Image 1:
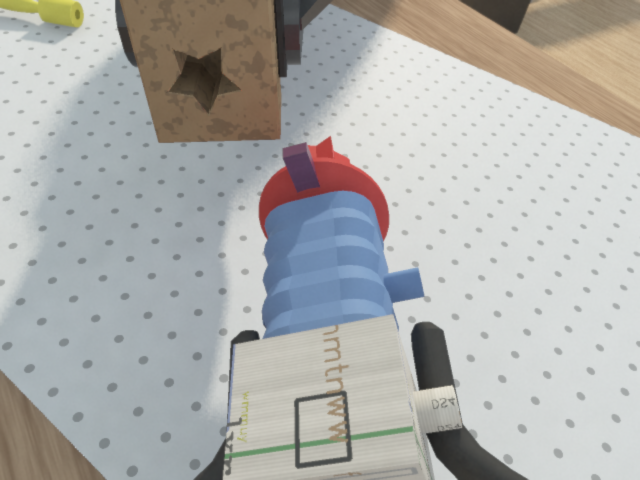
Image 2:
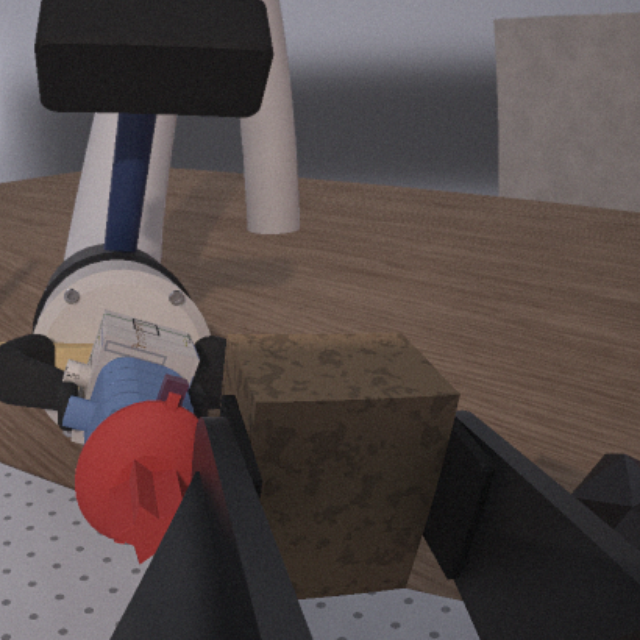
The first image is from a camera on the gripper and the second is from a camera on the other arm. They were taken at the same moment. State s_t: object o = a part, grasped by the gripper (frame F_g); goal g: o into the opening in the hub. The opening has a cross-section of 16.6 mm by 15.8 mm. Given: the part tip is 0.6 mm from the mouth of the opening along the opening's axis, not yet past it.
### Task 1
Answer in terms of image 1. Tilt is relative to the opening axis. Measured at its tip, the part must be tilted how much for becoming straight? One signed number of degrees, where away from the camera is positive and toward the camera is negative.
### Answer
+4°
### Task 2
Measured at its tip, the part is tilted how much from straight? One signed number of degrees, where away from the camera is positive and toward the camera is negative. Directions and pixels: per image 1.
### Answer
-4°
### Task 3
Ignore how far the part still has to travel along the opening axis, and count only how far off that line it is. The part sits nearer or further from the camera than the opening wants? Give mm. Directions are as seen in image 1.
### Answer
Further, 17.8 mm.
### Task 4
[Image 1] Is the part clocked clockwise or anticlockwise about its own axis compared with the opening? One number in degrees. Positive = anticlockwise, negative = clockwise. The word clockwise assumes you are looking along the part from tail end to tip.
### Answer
16
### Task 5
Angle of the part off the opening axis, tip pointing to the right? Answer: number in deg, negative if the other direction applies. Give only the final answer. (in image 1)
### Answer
-1
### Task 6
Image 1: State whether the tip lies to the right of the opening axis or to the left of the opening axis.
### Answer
right
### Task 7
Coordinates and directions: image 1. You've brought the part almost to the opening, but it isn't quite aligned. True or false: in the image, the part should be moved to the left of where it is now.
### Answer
True
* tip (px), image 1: (320,157)
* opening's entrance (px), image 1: (202,80)
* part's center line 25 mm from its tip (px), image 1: (325,228)
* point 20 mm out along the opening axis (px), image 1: (189,127)
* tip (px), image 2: (151,535)
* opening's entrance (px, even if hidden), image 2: (308,438)
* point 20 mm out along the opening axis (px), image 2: (282,386)
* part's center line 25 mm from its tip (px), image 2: (143,469)
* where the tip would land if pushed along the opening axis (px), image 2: (152,537)
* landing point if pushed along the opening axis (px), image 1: (320,156)
